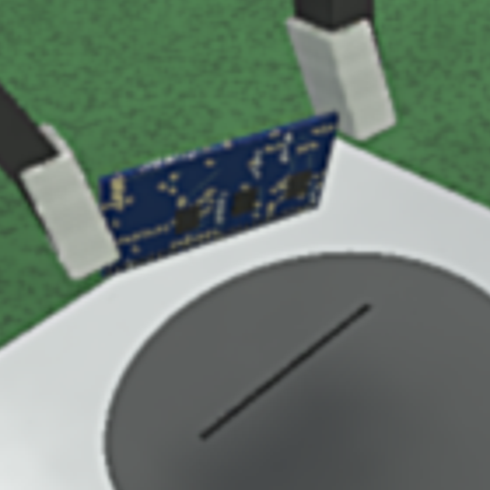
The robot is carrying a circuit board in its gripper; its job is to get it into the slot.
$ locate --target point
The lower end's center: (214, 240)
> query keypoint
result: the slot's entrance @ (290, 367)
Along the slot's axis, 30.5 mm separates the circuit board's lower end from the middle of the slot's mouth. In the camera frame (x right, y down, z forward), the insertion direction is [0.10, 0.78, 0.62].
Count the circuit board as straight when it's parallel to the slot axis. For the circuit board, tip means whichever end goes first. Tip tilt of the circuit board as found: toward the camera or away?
As found, the tip is tilted 18° away from the camera.
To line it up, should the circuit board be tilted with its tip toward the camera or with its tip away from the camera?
Tilt it 18° with its tip toward the camera.
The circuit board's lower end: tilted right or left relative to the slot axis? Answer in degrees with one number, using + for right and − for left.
-13
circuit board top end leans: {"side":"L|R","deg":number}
{"side":"R","deg":13}
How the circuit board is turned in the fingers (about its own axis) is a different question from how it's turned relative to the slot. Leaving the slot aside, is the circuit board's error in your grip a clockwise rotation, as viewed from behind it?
Yes
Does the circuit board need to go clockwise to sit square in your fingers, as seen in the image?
No
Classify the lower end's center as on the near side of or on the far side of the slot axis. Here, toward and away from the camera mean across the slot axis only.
Far side
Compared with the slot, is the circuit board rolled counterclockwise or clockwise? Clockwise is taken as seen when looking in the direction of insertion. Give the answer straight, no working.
Clockwise
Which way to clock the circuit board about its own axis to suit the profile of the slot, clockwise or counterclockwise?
Counterclockwise
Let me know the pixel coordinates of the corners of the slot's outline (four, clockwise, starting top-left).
(199, 434), (365, 303), (371, 307), (205, 438)
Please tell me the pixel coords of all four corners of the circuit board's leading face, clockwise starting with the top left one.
(103, 273), (312, 205), (315, 210), (105, 279)
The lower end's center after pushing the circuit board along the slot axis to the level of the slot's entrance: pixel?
(237, 332)
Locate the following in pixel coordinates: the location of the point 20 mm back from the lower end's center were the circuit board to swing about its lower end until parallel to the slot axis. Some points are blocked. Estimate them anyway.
(196, 172)
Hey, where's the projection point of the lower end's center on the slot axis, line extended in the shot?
(270, 273)
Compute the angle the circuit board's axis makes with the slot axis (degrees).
22
